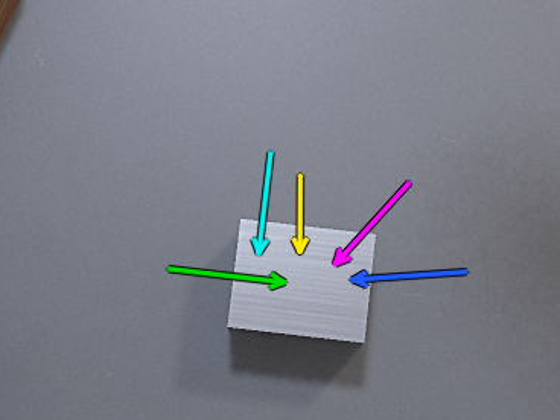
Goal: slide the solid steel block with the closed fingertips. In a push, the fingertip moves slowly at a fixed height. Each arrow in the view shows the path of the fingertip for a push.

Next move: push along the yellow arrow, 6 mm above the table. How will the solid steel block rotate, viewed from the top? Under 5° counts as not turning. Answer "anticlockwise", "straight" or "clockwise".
straight
